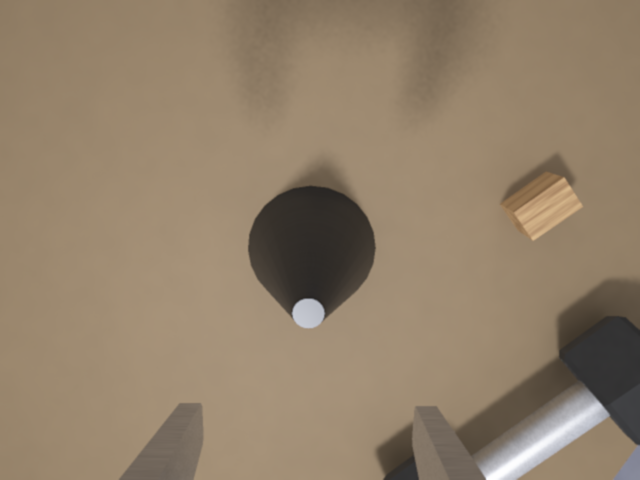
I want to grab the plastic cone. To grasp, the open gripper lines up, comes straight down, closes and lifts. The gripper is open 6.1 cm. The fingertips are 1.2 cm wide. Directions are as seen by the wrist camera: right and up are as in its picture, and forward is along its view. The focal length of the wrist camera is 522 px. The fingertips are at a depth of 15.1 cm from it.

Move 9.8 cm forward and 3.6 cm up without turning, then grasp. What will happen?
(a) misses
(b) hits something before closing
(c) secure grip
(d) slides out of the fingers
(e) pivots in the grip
c

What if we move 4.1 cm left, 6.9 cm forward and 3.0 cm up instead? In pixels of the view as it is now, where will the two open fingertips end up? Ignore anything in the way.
(141, 293) and (286, 295)

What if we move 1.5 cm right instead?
(254, 421) and (464, 423)
